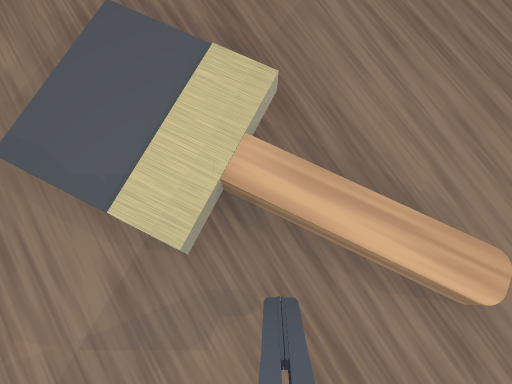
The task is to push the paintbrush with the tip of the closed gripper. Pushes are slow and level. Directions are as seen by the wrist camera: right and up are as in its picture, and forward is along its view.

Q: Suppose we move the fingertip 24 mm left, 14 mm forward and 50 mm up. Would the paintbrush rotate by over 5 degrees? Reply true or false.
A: false

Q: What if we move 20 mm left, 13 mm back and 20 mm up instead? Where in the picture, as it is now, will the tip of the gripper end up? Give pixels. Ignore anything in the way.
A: [210, 244]
